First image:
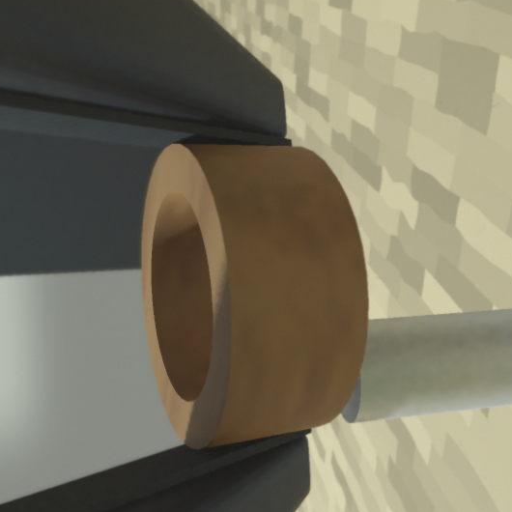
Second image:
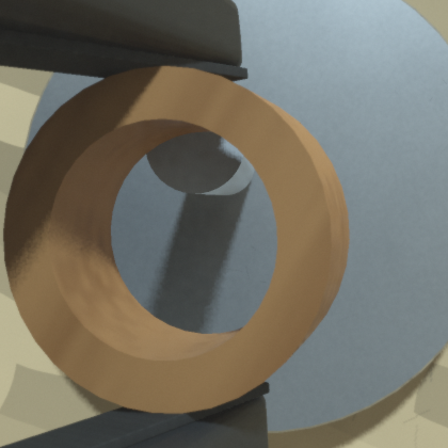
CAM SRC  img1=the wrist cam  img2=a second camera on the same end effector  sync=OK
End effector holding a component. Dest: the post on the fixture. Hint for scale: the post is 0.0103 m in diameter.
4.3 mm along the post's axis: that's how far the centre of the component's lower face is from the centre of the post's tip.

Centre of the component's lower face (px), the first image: (296, 286)
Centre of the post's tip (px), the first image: (344, 372)
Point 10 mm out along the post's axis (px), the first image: (247, 381)
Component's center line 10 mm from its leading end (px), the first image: (202, 294)
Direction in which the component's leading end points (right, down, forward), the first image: [0.89, -0.06, 0.45]
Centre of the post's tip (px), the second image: (194, 143)
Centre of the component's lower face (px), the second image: (204, 232)
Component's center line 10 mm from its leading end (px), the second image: (169, 238)
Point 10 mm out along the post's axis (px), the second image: (184, 135)
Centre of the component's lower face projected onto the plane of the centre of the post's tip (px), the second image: (208, 230)
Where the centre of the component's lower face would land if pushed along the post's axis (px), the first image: (337, 283)

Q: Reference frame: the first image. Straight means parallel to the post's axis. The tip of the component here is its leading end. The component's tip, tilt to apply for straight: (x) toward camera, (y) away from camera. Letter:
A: x

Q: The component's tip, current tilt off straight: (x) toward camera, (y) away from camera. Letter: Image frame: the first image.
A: y

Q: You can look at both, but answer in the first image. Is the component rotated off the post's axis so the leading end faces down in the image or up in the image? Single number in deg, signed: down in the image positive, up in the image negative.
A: -1.9

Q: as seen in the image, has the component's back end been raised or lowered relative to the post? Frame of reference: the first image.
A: it's been lowered.
